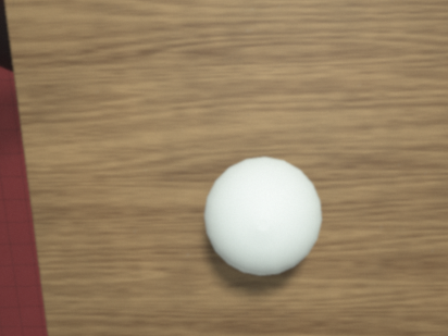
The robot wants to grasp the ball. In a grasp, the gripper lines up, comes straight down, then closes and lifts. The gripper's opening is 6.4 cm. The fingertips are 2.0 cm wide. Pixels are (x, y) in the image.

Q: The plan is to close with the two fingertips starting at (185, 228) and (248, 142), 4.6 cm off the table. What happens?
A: It slips out as the fingers close.
